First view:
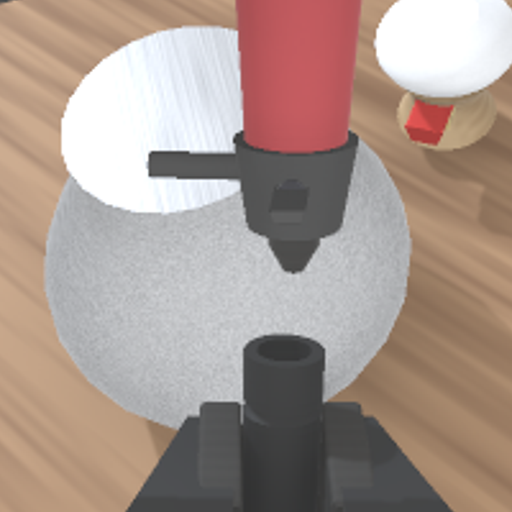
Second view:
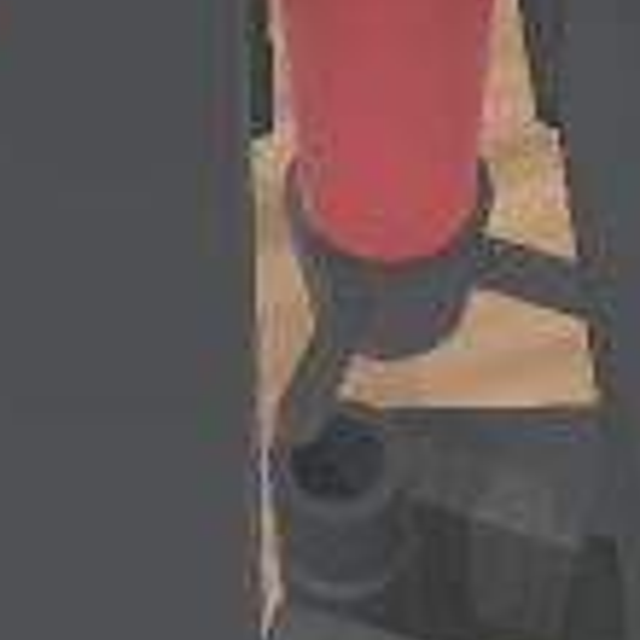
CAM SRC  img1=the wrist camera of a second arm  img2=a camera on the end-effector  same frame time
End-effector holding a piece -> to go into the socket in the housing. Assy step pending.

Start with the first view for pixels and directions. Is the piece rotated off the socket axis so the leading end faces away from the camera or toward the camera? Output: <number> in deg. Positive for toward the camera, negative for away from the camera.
-3
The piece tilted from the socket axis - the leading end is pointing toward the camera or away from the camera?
Away
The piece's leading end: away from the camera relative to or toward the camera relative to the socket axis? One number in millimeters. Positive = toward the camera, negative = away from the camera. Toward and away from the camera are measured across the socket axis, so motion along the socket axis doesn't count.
+4.0
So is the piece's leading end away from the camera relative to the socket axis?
No
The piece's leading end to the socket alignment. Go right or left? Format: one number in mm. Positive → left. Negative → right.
+0.7
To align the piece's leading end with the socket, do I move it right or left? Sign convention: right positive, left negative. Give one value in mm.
-0.7
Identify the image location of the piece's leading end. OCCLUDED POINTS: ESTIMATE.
[293, 269]
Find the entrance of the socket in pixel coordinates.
[284, 349]
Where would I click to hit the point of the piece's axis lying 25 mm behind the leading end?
[297, 36]
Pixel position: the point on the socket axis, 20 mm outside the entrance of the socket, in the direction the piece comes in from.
[290, 185]
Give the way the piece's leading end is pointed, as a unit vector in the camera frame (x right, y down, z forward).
[0.01, 0.90, 0.44]
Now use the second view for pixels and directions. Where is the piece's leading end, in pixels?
[388, 346]
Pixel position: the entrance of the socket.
[337, 458]
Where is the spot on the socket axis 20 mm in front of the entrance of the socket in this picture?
[318, 250]
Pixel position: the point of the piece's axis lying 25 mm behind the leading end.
[387, 70]
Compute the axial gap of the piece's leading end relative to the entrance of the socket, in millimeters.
11.6 mm
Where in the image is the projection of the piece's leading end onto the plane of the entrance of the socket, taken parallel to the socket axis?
[397, 465]
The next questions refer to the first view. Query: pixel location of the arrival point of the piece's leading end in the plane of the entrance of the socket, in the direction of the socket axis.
[289, 364]
